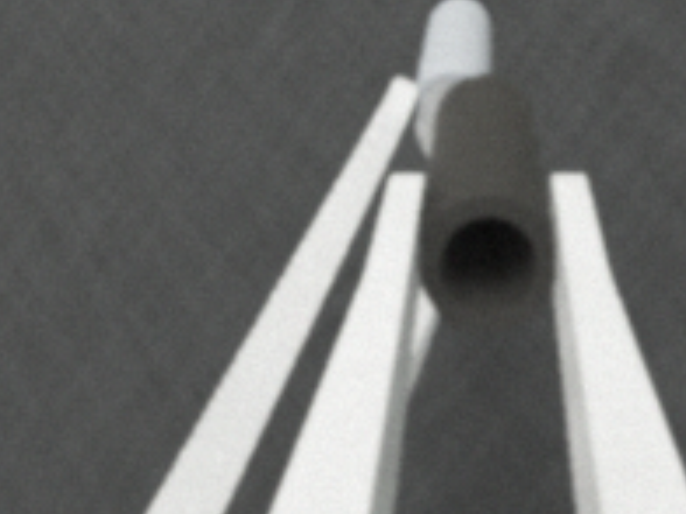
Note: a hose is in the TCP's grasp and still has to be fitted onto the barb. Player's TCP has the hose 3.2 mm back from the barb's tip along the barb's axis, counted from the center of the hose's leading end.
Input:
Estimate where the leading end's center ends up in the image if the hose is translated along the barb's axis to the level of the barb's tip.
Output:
(484, 117)
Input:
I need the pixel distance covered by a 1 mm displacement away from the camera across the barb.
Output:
5.4
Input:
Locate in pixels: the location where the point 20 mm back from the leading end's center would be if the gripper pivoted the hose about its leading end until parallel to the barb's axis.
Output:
(483, 175)
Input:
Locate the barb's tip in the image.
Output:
(448, 138)
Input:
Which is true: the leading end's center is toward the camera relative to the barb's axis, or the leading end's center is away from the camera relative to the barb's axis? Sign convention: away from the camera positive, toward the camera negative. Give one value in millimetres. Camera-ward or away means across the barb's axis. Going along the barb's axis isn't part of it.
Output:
-4
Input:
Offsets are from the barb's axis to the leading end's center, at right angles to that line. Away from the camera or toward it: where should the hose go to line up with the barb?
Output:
Away from it
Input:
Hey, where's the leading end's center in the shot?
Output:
(484, 124)
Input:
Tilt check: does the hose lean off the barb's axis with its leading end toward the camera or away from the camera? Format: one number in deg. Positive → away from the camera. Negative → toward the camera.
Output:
1.2
